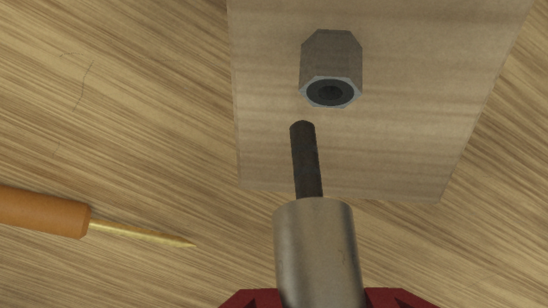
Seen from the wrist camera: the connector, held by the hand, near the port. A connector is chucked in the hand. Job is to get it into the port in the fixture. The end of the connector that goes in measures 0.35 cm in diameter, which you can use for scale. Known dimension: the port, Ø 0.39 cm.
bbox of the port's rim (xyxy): [317, 85, 342, 99]
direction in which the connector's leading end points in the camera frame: [-0.01, -0.81, 0.58]
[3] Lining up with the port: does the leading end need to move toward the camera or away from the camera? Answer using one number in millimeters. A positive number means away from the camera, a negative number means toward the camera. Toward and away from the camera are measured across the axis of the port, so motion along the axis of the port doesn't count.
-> 8.2
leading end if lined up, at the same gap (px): (327, 156)
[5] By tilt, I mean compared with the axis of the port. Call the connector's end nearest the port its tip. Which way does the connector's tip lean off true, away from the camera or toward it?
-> Away
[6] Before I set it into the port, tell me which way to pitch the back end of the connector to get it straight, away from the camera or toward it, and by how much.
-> Away from the camera by 2°
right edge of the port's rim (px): (342, 93)
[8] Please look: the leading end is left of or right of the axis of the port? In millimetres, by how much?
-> left, 3.9 mm
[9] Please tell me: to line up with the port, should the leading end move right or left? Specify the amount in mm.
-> right, 3.9 mm
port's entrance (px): (330, 92)
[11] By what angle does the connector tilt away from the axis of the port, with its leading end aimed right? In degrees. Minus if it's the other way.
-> -8
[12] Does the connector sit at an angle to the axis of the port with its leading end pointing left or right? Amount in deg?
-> left, 8°
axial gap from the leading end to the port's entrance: 11.3 mm
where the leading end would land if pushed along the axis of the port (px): (305, 59)
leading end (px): (301, 125)
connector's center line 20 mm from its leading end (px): (316, 260)
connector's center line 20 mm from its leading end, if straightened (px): (293, 262)
